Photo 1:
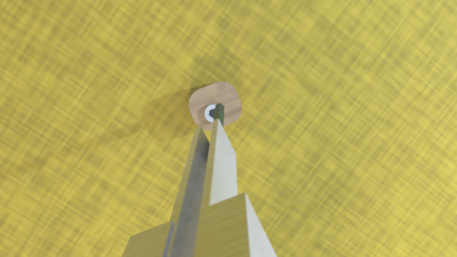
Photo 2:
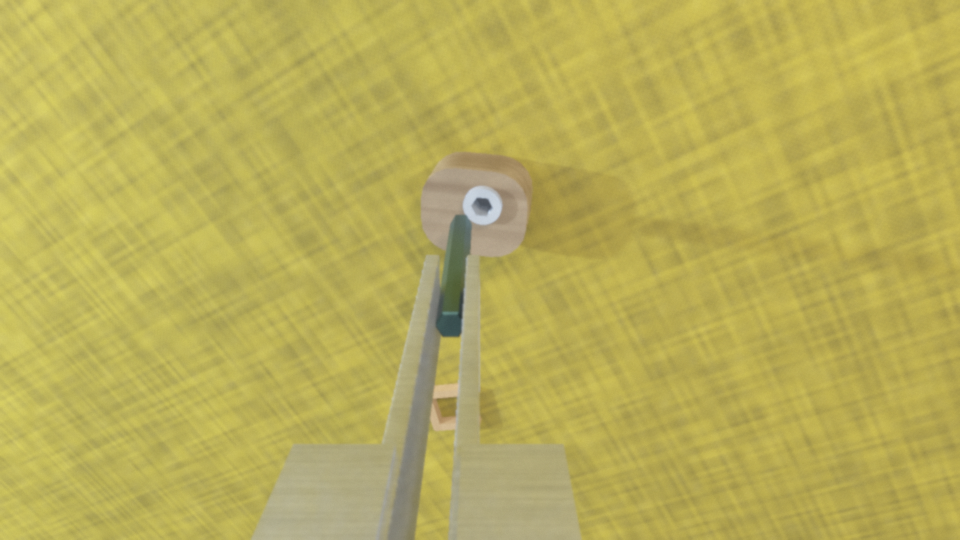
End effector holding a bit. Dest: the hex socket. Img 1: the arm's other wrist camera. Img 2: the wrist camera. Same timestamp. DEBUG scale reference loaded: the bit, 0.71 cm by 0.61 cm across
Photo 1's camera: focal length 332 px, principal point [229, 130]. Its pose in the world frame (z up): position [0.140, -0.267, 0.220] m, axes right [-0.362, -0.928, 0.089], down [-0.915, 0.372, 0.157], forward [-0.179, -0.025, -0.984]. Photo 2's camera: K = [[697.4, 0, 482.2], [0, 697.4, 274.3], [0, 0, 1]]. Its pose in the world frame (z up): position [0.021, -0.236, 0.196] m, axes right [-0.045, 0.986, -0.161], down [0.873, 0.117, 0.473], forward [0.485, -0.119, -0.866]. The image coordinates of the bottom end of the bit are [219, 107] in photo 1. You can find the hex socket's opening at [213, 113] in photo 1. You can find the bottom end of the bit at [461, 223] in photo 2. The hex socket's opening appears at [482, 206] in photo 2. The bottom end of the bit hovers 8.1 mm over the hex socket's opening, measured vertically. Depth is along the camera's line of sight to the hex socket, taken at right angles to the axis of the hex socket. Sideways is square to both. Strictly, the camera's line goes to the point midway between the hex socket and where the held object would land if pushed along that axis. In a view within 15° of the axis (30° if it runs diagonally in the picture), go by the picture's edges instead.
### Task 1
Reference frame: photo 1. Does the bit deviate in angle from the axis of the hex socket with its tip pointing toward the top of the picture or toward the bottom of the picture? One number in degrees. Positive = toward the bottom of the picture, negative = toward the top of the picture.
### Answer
-11
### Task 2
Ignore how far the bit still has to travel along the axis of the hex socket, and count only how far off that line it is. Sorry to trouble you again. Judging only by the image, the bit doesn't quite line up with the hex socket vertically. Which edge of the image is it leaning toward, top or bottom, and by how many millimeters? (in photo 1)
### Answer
Top, 4.8 mm
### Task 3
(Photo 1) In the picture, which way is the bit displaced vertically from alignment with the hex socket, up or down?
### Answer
Up
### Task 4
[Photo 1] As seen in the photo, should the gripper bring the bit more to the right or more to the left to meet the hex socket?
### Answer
It should bring it more to the left.
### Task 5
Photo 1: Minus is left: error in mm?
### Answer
3.9 mm
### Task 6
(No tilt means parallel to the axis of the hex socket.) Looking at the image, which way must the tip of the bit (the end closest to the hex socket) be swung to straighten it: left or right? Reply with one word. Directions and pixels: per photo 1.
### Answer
left
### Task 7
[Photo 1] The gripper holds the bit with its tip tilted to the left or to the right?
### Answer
The tip is tilted to the right.
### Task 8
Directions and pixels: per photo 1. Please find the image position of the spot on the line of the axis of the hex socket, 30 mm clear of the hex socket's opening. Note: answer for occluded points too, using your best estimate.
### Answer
[215, 118]
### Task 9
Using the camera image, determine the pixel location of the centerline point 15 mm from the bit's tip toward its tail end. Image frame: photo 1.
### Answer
[219, 114]
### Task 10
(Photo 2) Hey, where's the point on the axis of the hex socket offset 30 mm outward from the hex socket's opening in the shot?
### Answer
[465, 246]
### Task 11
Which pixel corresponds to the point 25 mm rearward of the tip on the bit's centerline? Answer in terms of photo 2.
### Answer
[458, 247]
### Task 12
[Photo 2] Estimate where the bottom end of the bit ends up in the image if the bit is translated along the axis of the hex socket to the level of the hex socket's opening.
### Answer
[465, 213]
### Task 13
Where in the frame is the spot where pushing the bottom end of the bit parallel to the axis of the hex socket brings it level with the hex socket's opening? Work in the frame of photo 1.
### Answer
[219, 106]
